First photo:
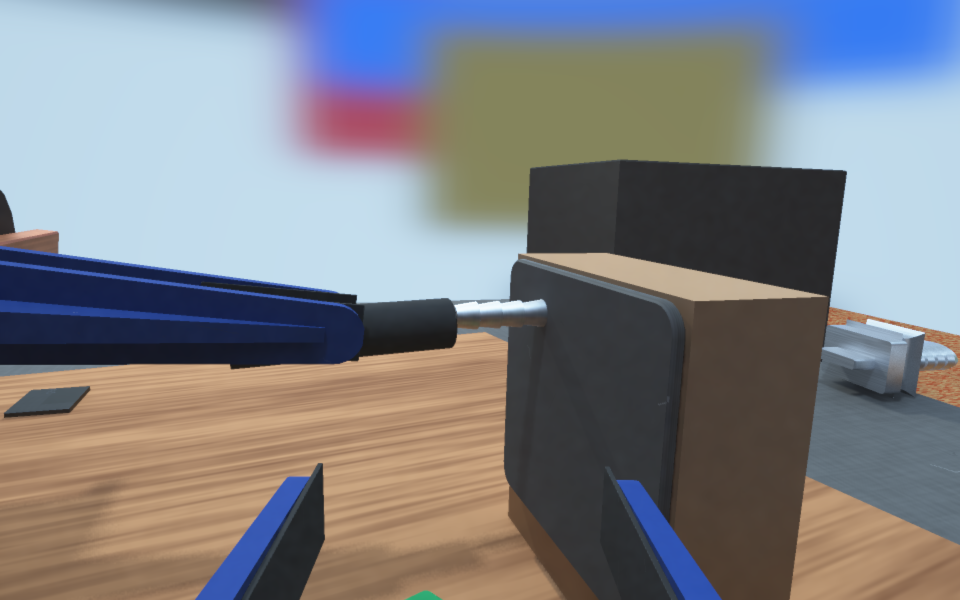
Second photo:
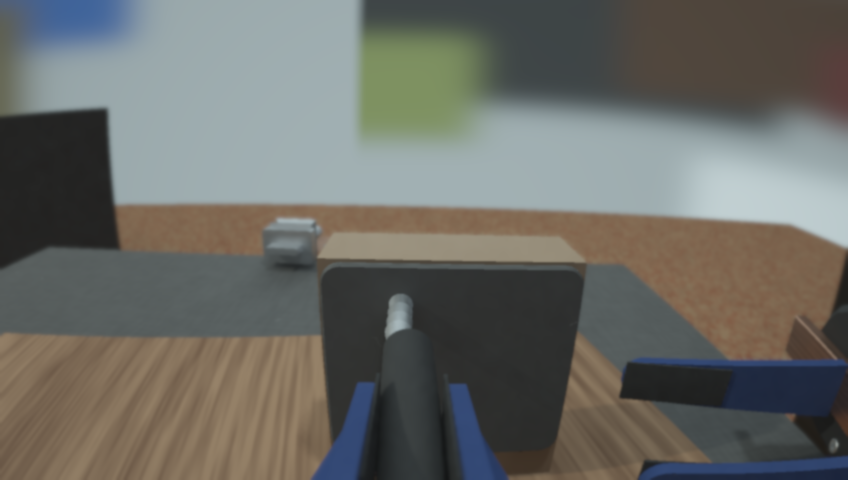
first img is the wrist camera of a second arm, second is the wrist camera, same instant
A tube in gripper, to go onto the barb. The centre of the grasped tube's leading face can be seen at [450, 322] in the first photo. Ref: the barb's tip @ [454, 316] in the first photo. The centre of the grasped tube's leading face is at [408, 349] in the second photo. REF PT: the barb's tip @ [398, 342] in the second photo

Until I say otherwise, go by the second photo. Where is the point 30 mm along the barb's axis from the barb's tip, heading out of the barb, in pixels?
[392, 417]

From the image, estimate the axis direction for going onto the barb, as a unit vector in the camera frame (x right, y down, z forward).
[-0.02, -0.28, 0.96]

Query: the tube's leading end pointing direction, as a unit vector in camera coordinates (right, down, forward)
[-0.04, -0.31, 0.95]

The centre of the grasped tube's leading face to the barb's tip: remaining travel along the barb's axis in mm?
1.7 mm

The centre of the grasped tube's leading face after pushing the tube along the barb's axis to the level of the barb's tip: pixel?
[408, 346]

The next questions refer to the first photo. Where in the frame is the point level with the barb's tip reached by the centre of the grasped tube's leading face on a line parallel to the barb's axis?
[457, 322]

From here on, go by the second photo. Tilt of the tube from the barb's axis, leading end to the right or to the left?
Left

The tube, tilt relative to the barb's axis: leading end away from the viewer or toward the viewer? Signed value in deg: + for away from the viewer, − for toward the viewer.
-2

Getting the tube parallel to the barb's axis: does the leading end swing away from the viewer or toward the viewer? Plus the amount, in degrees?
Away, 2°

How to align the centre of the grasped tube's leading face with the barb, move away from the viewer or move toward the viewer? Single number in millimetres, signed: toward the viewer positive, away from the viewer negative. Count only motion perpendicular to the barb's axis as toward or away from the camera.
0.9

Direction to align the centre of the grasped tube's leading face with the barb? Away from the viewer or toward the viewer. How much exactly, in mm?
Toward, 0.9 mm
